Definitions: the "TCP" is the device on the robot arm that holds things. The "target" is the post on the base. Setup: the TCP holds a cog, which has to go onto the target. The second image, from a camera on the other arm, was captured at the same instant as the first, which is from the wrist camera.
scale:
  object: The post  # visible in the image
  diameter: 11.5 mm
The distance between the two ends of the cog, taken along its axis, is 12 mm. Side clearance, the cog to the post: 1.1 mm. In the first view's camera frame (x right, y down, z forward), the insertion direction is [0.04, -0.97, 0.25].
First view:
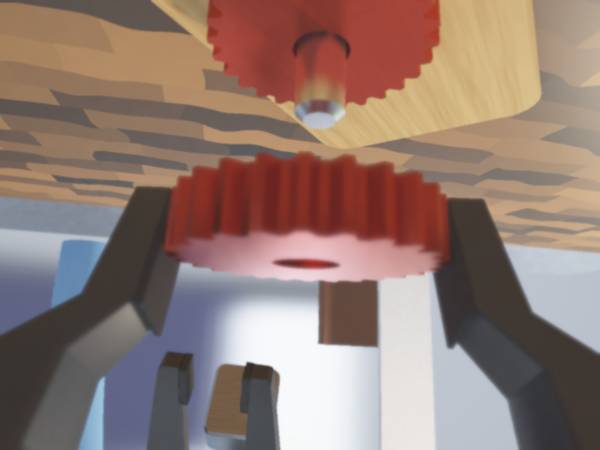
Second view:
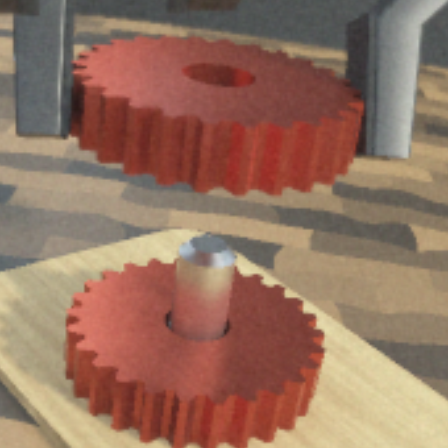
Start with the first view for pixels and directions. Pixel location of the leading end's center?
(308, 206)
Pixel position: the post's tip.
(319, 121)
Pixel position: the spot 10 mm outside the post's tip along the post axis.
(317, 162)
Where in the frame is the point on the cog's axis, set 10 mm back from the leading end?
(306, 254)
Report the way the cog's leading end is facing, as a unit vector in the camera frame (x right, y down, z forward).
[0.04, -0.97, 0.25]
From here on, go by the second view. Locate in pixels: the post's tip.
(209, 244)
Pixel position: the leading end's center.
(211, 135)
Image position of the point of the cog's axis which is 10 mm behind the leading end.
(217, 84)
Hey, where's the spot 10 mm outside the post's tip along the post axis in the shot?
(215, 197)
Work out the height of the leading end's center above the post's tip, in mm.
21
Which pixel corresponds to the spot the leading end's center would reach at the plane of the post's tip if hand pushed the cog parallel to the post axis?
(198, 235)
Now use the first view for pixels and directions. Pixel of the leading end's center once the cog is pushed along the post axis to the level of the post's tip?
(311, 112)
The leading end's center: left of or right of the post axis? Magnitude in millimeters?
2 mm left
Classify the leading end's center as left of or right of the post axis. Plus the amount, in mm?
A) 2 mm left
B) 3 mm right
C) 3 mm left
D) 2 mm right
A
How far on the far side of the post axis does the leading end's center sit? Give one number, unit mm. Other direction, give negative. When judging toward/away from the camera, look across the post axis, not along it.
-4
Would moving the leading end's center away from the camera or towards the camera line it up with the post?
Away
